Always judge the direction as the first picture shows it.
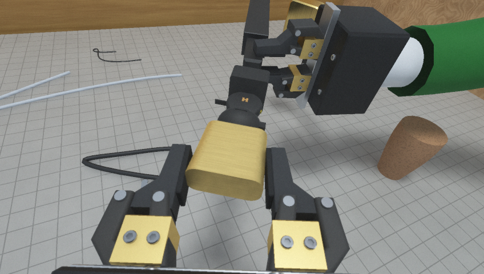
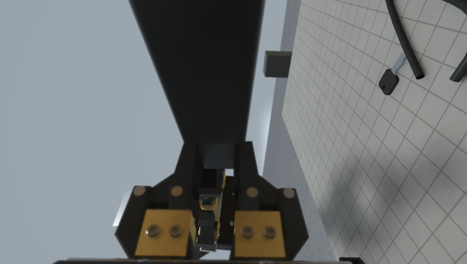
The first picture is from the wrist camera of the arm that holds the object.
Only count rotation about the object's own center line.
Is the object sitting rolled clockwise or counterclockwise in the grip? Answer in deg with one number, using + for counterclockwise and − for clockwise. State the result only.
-5
